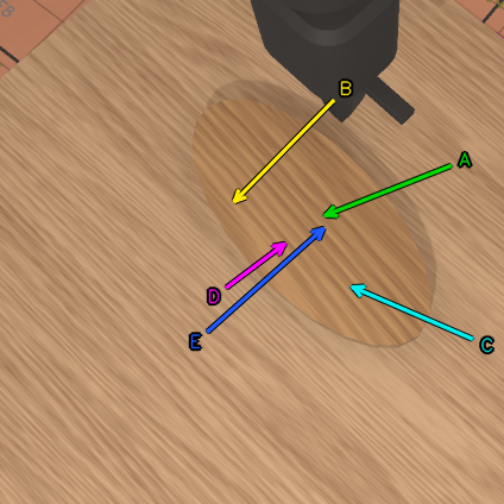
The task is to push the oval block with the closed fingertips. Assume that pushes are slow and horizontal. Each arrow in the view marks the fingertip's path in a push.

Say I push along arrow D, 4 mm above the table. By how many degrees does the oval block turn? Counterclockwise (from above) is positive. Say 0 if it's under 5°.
0
